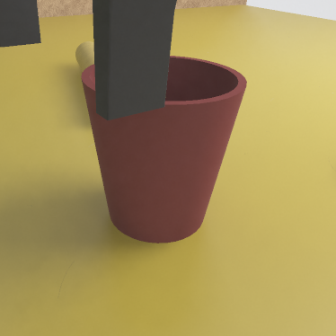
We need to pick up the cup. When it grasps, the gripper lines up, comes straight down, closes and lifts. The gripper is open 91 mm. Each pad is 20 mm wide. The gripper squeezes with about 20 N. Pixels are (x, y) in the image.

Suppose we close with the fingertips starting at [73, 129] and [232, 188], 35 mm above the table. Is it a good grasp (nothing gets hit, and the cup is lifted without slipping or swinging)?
Yes.
